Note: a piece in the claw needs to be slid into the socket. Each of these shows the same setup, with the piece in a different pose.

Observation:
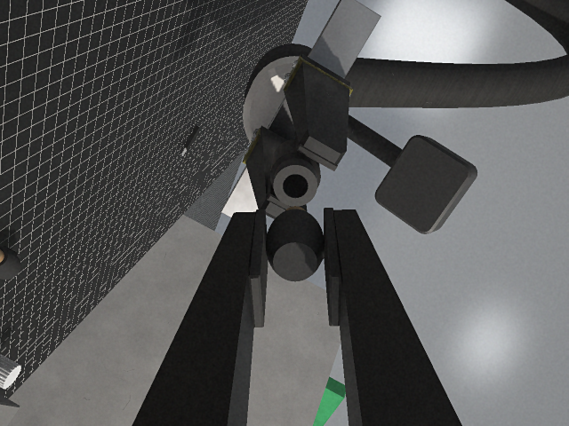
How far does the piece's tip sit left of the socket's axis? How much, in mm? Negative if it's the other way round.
0.0
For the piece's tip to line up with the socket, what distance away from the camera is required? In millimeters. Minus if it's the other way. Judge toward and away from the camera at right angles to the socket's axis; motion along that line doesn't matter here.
0.0
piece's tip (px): (295, 217)

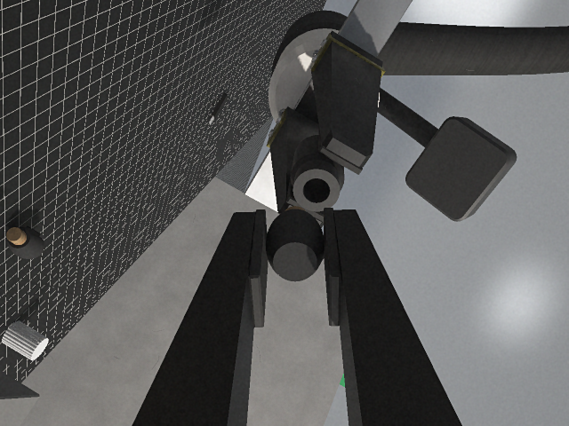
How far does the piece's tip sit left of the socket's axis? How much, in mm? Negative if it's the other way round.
5.4
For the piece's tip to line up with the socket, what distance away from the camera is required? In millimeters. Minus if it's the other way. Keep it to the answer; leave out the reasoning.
-1.3
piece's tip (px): (295, 217)

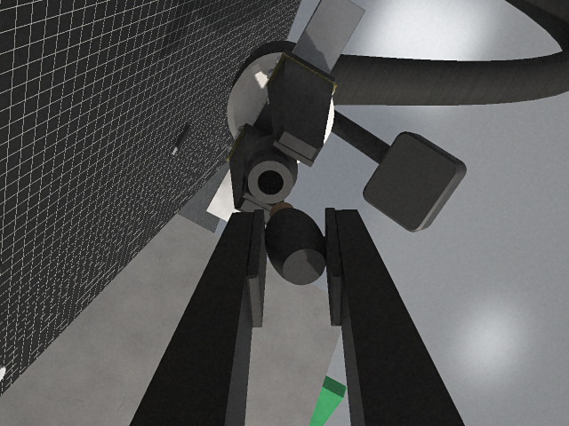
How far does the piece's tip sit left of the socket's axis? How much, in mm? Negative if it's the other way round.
-4.3
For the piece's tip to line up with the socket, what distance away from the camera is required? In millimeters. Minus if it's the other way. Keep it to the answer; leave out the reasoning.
-0.7
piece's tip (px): (281, 212)
